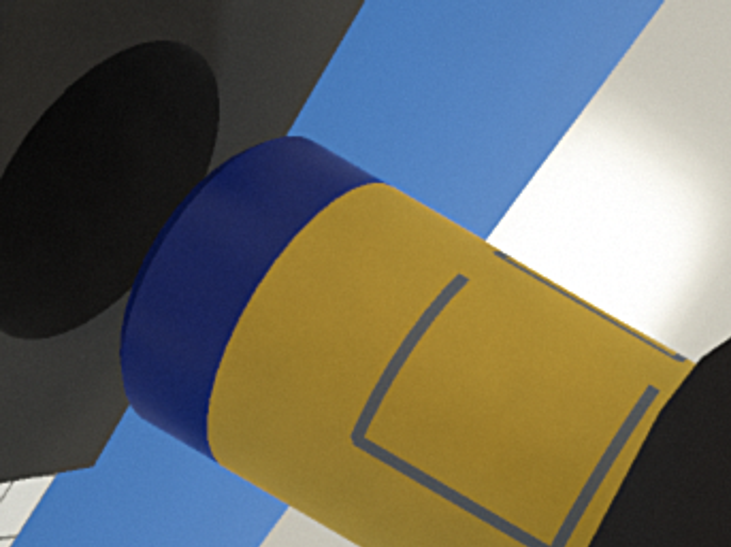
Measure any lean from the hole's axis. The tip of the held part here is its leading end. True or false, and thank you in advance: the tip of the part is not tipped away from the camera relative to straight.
False
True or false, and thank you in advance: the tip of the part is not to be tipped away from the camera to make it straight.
True
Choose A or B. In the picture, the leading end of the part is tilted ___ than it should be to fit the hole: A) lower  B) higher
A
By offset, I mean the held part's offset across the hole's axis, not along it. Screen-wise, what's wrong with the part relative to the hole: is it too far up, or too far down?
It's too far down on the screen.
